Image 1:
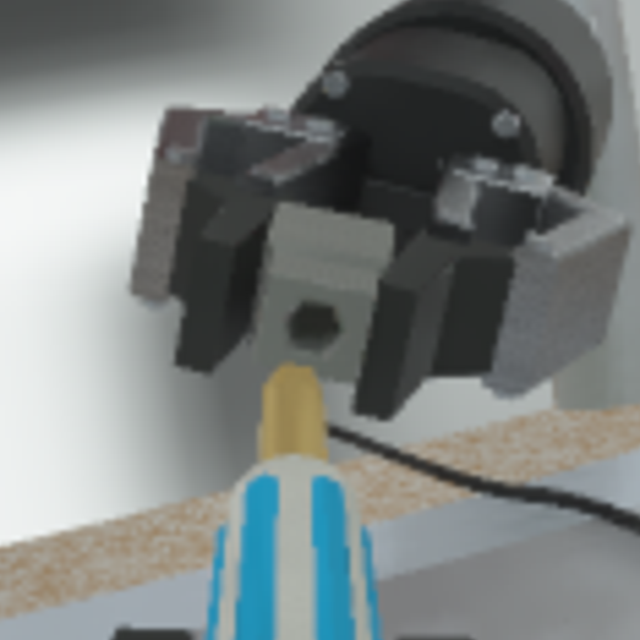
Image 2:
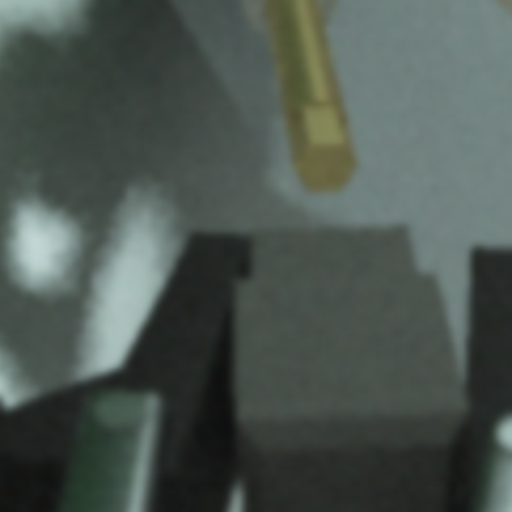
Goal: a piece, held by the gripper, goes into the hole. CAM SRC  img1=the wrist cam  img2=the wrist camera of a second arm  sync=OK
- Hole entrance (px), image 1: (313, 329)
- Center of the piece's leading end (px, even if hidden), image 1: (293, 389)
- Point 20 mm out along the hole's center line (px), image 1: (304, 375)
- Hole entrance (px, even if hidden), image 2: (329, 286)
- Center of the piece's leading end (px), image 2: (326, 169)
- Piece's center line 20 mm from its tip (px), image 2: (309, 91)
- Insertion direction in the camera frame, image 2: [0.13, 0.34, -0.93]
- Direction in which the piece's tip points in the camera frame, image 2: [0.18, 0.41, -0.89]
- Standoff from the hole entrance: 26.6 mm
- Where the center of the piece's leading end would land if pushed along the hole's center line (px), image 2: (339, 285)
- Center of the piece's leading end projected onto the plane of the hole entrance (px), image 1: (306, 327)

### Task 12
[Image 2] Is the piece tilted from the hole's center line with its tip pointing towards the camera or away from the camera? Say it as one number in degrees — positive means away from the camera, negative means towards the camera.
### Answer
5

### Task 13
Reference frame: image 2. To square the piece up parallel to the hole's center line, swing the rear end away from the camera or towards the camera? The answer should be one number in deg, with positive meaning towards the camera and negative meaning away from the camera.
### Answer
-5

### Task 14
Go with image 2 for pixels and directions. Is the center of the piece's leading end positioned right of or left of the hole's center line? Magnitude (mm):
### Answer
1.1 mm right

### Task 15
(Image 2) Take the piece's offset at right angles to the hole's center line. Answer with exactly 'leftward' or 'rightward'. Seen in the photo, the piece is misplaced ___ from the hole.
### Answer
rightward

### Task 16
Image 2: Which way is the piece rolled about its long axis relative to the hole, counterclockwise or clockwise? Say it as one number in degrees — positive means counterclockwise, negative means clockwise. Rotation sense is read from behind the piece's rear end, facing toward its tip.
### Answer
2
